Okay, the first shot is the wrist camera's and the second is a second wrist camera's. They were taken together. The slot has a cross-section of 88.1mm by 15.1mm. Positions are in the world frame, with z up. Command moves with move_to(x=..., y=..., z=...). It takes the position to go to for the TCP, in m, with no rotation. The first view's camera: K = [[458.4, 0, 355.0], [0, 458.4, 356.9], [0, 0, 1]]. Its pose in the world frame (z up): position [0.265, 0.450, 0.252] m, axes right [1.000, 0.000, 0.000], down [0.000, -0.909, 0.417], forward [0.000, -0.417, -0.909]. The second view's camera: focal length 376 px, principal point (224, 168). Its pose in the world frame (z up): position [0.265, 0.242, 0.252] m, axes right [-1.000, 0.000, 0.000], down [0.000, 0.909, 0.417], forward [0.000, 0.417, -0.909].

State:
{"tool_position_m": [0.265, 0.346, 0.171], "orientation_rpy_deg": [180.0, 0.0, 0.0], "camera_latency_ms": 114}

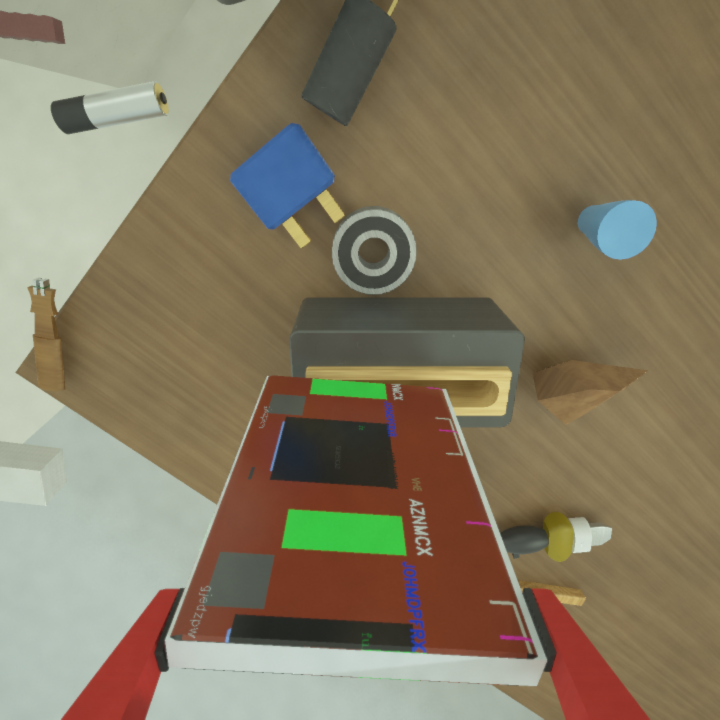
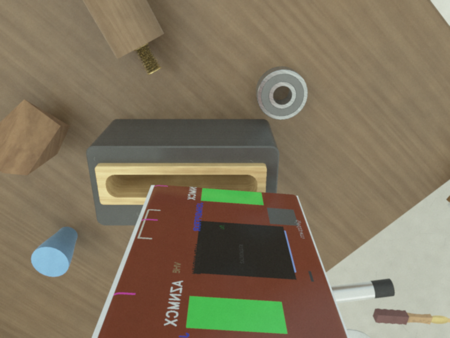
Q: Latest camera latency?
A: 114 ms
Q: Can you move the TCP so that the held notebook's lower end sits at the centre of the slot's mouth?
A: move_to(x=0.290, y=0.342, z=0.165)
